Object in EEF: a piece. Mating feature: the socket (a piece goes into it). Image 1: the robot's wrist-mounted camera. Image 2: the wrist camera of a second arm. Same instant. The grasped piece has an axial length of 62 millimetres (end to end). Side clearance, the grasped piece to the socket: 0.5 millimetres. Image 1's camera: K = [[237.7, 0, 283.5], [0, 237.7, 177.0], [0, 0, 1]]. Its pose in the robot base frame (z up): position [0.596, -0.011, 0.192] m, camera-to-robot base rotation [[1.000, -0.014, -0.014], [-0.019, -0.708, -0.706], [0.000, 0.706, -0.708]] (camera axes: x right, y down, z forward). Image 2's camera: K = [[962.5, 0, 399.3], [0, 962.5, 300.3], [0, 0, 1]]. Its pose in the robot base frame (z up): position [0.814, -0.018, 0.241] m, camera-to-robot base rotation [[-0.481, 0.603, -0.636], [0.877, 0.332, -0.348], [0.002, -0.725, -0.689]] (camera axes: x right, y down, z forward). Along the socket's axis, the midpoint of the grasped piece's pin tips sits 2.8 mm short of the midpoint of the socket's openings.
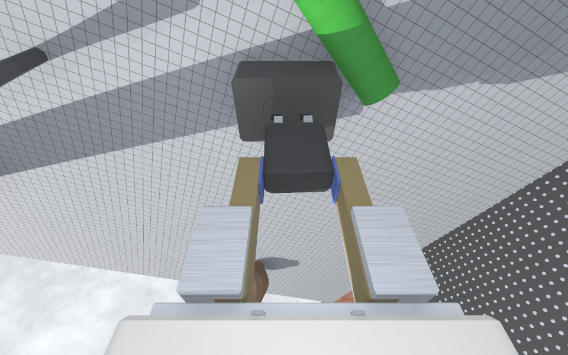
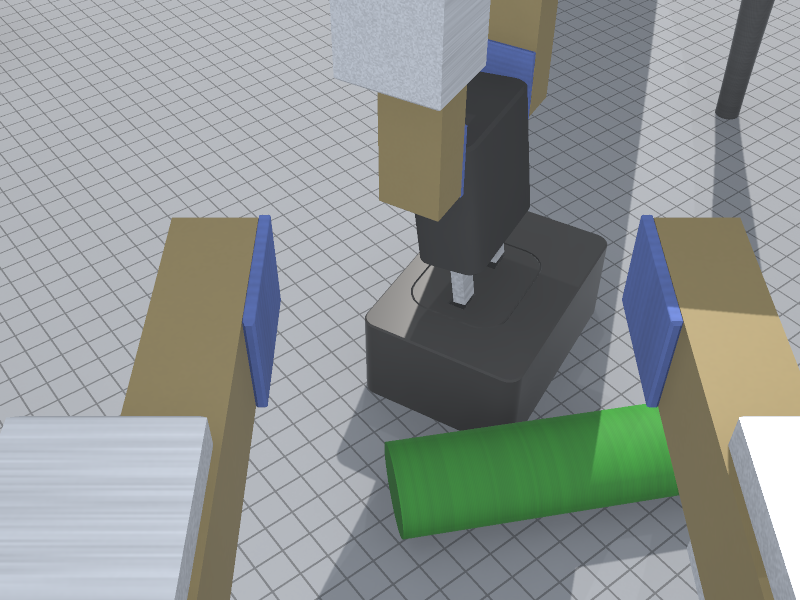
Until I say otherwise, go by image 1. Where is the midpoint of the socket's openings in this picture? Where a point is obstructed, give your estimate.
[290, 117]
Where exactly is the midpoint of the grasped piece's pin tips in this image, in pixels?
[292, 117]
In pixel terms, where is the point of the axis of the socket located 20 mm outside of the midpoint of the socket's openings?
[290, 132]
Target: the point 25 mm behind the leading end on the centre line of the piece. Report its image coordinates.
[294, 140]
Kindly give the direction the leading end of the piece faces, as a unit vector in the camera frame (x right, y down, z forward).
[-0.03, -0.78, 0.63]
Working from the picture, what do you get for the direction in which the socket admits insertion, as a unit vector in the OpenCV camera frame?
[0.00, -0.71, 0.71]
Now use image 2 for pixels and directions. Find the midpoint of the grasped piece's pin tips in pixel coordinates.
[479, 277]
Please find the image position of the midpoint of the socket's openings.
[477, 278]
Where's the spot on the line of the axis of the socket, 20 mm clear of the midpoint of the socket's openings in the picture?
[480, 230]
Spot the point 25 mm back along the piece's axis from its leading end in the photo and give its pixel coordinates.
[475, 214]
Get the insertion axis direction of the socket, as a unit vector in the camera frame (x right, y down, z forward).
[0.00, 0.72, 0.69]
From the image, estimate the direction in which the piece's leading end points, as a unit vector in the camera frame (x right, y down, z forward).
[0.11, 0.74, 0.66]
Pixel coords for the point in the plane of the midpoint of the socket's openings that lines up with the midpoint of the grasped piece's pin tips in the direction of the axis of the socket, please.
[479, 283]
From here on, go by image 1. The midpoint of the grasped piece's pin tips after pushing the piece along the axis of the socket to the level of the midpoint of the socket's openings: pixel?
[292, 115]
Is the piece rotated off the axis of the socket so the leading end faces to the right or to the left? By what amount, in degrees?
1° left
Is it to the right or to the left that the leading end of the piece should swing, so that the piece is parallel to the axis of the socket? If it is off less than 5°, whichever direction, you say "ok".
ok
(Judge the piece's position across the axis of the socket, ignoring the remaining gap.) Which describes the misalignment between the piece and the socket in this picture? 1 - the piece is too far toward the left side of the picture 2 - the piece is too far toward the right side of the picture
2
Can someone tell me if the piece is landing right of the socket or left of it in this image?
It's landing right of it.
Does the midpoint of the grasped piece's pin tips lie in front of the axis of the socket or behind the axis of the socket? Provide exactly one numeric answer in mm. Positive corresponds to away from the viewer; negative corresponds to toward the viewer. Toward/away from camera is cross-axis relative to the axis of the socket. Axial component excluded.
-2
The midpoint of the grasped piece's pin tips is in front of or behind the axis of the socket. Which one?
in front
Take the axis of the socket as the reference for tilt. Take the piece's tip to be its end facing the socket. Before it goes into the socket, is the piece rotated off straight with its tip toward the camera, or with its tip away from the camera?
It's rotated with its tip toward the camera.
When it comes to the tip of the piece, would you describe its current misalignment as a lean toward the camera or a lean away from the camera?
Toward
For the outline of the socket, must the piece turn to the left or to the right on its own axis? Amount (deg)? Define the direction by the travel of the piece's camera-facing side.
0°
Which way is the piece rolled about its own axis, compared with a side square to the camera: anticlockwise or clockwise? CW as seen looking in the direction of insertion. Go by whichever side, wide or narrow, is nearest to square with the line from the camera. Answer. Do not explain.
clockwise
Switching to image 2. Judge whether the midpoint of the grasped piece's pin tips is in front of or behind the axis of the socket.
in front
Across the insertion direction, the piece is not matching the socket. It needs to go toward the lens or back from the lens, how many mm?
Back from the lens, 2 mm.
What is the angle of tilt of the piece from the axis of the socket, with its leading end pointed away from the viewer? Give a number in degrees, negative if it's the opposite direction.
-1
